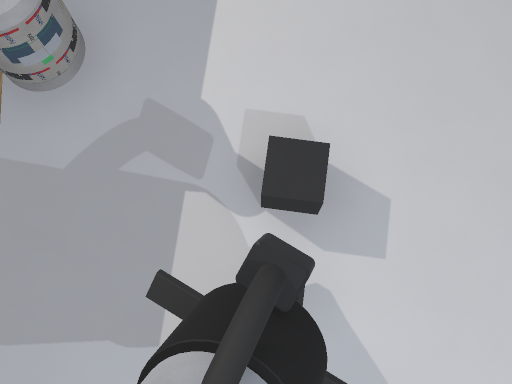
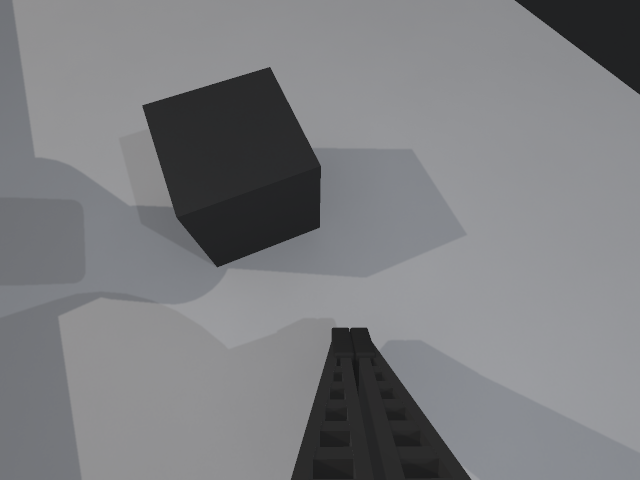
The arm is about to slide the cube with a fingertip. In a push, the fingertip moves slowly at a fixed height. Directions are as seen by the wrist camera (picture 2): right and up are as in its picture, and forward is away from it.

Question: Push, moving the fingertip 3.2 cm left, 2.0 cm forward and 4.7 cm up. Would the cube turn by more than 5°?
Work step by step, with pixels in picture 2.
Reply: The push goes from [349, 354] to [255, 206].
In picture 2, it goes mostly up.
The center of mass is at [241, 174]. Projected to the push's height, it's at [247, 190].
The push's line passes through the center of mass.
Pushing up, through the center of mass, slides it with almost no turn.
Answer: No
